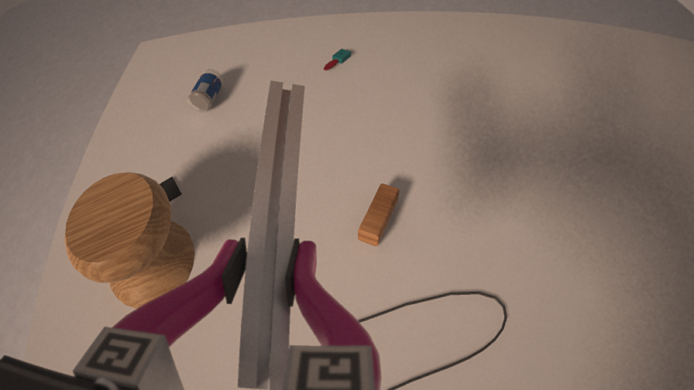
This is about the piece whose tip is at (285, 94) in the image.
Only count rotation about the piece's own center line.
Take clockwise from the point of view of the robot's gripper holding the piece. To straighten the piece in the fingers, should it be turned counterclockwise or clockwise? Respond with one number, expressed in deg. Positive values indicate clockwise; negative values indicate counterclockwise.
-15

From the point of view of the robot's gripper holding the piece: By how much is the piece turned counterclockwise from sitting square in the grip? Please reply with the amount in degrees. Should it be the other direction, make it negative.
-15
